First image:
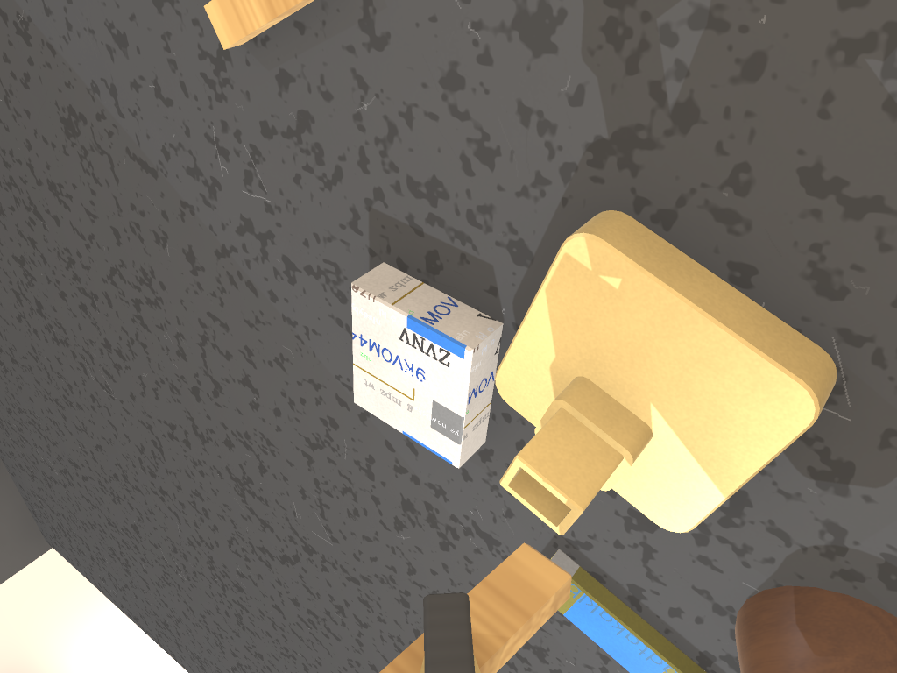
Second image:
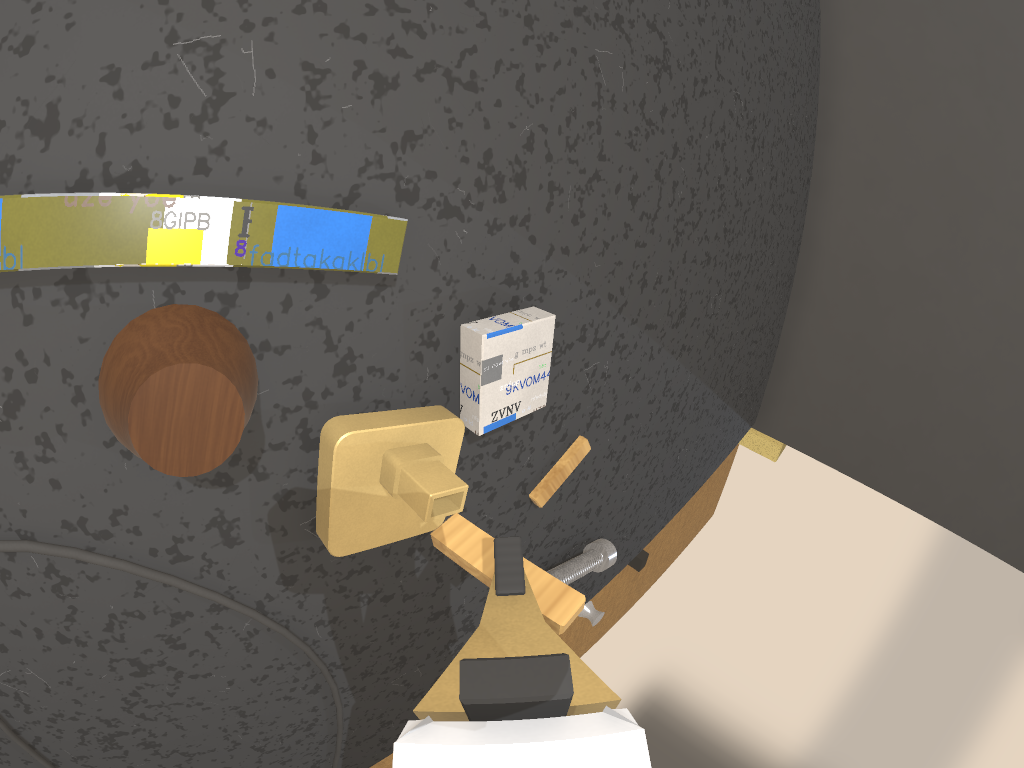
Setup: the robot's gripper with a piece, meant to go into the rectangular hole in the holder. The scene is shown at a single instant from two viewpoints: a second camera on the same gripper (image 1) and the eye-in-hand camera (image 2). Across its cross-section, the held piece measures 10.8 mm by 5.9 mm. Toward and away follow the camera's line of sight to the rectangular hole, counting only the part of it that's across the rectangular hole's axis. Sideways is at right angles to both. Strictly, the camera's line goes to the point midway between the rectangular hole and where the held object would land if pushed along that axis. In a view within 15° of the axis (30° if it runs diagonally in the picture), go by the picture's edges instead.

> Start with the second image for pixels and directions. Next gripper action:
Tilt the piece's back end 7° toward the bottom of the picture and 4° to the near side, pivoting on its tip. Twist it 22° clockwise, as seen from its back end. Move the piece 0.0064 m toward the top of the picture and 0.0069 m to the far side. Then guide it straight in.
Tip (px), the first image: [549, 567]
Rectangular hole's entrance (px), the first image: [538, 497]
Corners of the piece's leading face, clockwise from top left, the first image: [529, 545], [570, 574], [569, 590], [529, 561]
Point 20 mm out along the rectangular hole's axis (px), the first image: [479, 568]
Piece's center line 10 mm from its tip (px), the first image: [513, 602]
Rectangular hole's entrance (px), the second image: [447, 504]
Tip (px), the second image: [443, 528]
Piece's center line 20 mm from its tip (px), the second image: [493, 563]
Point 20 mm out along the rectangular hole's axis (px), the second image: [487, 539]
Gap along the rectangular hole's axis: 0.0101 m
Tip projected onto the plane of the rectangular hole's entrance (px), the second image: [424, 509]
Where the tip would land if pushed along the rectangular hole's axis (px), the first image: [576, 531]
